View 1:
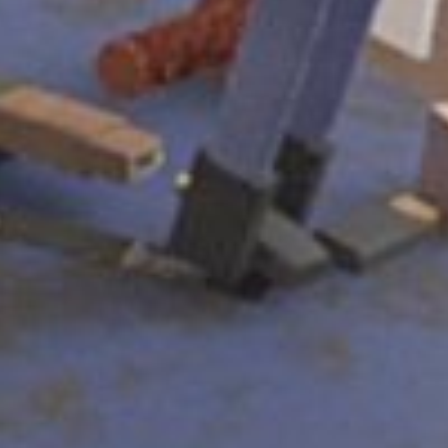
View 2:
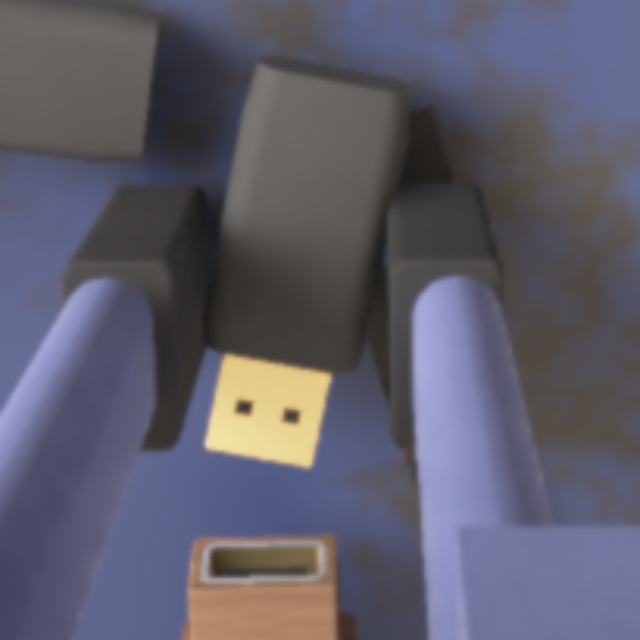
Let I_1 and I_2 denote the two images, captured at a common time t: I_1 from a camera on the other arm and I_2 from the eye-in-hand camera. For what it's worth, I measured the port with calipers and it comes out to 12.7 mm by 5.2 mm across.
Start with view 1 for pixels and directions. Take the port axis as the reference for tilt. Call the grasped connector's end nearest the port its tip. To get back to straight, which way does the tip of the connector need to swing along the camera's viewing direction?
Toward the camera
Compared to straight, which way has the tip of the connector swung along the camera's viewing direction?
Away from the camera
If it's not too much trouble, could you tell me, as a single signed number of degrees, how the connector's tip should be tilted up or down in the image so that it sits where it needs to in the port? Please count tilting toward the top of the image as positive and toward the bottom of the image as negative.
-14°
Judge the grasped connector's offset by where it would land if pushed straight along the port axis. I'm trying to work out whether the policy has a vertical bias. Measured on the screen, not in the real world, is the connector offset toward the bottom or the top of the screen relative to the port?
Bottom
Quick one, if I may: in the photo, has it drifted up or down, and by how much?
Down, 0.7 mm
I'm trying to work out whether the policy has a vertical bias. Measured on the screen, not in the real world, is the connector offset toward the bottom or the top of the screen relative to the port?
Bottom
